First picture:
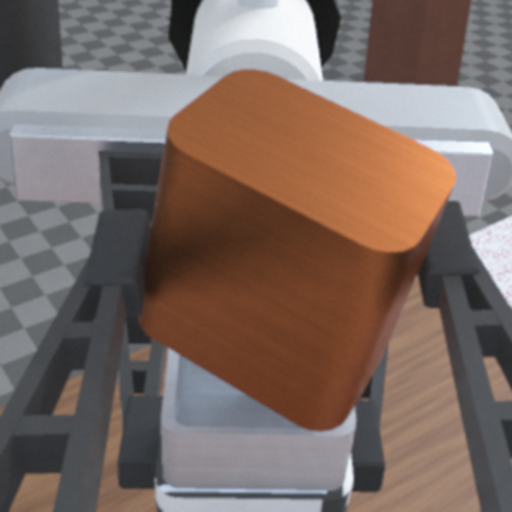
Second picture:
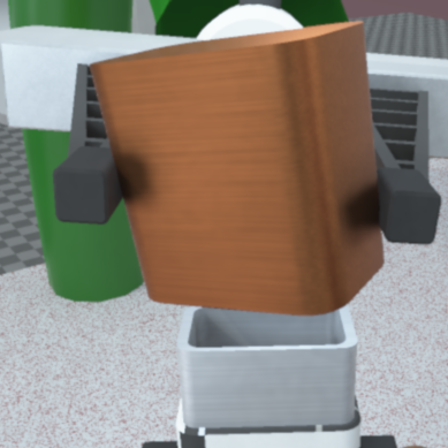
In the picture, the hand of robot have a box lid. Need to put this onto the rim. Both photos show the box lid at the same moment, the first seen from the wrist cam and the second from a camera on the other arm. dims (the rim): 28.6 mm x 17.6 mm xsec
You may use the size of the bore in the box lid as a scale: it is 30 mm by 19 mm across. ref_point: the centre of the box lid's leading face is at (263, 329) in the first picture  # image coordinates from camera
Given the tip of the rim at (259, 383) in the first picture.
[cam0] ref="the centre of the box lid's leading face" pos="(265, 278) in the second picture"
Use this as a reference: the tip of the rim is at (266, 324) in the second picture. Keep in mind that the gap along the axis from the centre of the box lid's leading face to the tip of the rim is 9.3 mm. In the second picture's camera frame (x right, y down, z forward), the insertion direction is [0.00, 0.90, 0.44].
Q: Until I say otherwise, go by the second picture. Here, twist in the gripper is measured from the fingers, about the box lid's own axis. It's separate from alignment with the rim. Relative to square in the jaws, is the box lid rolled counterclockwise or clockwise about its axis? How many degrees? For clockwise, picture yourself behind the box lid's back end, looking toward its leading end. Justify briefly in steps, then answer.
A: Across its leading end, its midline runs from (177, 272) to (367, 285)
Square in the fingers, that would run from (157, 294) to (374, 262)
So it's rolled about 29° clockwise
So: clockwise, 29 degrees

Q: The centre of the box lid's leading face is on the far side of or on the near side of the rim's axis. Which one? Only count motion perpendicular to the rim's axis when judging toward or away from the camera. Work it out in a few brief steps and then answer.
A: The second picture: leading end at (265, 278), rim at (266, 324)
The first picture: leading end at (263, 329), rim at (259, 383)
Let g be the gap along the axis, d the offset away from the second picture's camera, and s the offset to the right in the second picture
s ≈ -0.1 mm
In the second picture it looks 7.3 mm out along the axis: 0.9 g + 0.43 d = 7.3
In the first picture it looks 7.7 mm out along the axis: 0.6 g - 0.8 d - 0.05 s = 7.7
Solving: g = 9.4 mm, d = -2.6 mm
So: near side

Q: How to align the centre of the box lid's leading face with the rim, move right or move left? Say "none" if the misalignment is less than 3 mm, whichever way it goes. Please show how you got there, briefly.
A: Leading end at (265, 278), rim at (266, 324)
Gap along the axis ≈ 9.3 mm
Pushed straight on, it lands at (266, 331)
Its miss has a component of 0.4 px left
Scale that way ≈ 6.08 px/mm
Offset = 0.4 / 6.08 = 0.1 mm
So: none

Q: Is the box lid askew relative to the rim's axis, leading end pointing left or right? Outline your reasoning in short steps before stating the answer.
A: Leading end at (265, 278)
30 mm back along its center line: (231, 78)
If it were straight, that would be at (261, 76)
The difference has a component of 29.6 px left
At about 7.26 px/mm, that's 29.6 / 7.26 = 4.1 mm
Its back end leans asin(4.1 / 30) = 8° that way, so its leading end points right
So: right

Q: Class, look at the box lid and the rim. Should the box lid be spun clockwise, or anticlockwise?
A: anticlockwise

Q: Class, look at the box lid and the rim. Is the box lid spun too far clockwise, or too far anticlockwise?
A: clockwise
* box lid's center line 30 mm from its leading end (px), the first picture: (306, 177)
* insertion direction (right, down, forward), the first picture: [-0.07, 0.82, 0.57]
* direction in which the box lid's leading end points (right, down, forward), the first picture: [-0.21, 0.80, 0.56]
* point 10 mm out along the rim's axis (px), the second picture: (265, 268)
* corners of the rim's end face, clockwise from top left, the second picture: (185, 305), (346, 301), (359, 347), (174, 351)
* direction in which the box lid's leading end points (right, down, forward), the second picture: [0.14, 0.89, 0.44]
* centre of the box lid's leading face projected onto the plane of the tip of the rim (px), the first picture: (259, 369)

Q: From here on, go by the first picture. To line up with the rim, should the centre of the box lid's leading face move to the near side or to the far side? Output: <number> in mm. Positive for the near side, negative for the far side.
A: +2.6
